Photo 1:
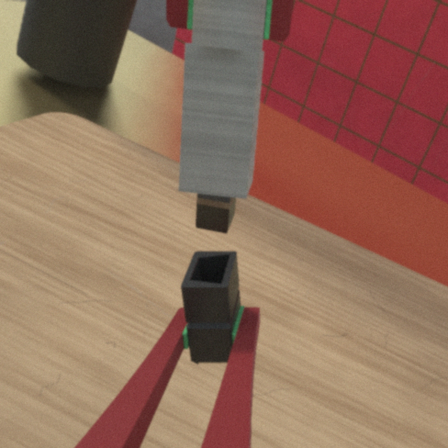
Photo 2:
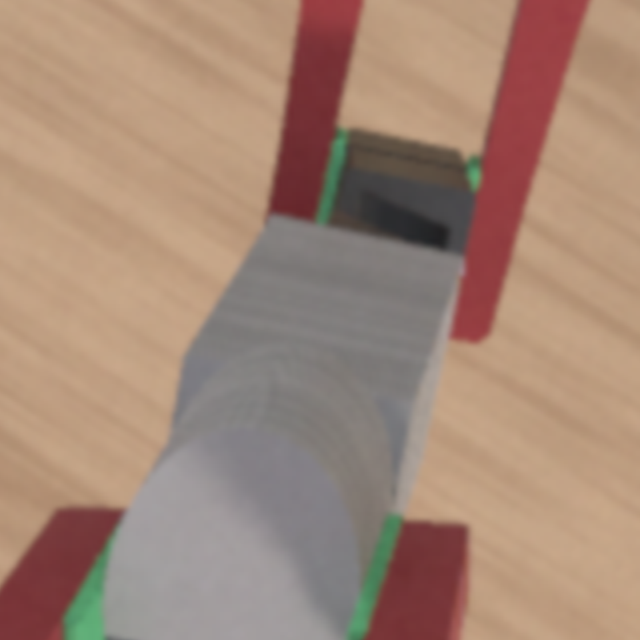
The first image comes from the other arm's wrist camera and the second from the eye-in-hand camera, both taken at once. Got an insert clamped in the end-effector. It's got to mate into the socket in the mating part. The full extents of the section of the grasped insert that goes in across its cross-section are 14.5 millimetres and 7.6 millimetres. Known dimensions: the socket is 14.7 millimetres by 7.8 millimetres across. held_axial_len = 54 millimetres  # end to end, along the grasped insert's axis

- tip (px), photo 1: (215, 222)
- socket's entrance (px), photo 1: (210, 268)
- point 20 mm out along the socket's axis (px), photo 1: (202, 194)
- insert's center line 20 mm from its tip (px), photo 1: (221, 139)
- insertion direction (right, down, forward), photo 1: [0.01, 0.89, 0.46]
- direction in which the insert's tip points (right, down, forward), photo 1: [-0.12, 0.93, 0.34]
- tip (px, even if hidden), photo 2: (365, 301)
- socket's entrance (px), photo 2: (390, 283)
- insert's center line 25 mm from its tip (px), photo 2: (313, 415)
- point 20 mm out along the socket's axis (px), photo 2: (396, 339)
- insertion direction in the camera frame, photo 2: [-0.14, -0.18, 0.97]
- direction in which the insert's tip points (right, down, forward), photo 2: [0.02, -0.28, 0.96]
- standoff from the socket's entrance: 13.0 mm
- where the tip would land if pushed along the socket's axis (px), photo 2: (363, 267)
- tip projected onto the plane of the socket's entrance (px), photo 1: (219, 270)
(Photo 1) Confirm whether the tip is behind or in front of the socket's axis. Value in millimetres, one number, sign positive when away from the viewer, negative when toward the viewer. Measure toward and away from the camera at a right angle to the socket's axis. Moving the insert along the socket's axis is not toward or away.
-1.4
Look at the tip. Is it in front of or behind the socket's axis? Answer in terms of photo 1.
in front
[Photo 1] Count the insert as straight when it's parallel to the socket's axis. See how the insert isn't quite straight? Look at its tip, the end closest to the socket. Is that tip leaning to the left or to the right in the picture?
Left
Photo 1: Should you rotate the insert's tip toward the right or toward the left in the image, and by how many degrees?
Toward the right, 9°
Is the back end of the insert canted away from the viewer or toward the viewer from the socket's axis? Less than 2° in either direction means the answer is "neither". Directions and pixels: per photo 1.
away
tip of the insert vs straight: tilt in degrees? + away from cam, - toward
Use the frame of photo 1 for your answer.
-6°
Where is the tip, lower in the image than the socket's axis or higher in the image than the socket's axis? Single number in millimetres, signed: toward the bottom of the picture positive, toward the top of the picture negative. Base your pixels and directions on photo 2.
-1.5
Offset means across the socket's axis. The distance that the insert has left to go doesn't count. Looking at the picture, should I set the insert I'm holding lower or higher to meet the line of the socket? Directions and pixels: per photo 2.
lower
